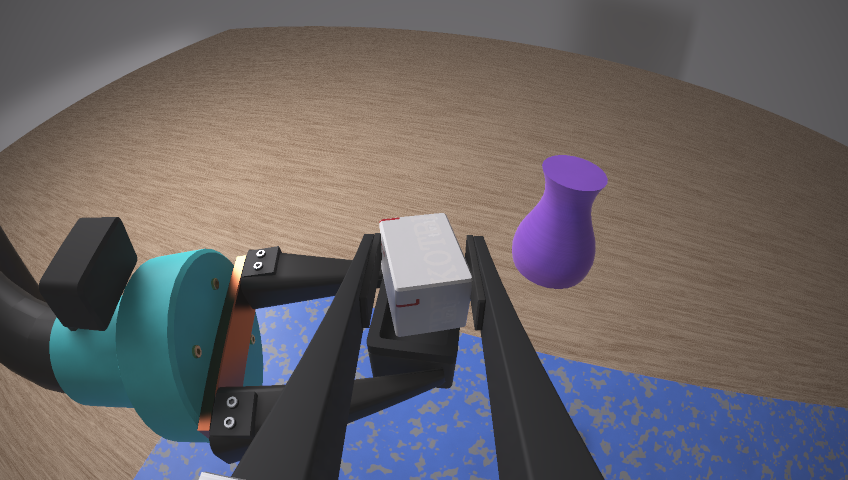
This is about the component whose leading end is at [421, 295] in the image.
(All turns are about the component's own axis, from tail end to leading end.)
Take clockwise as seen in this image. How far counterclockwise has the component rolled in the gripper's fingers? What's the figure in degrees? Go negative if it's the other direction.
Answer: 13
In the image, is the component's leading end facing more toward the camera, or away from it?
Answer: away
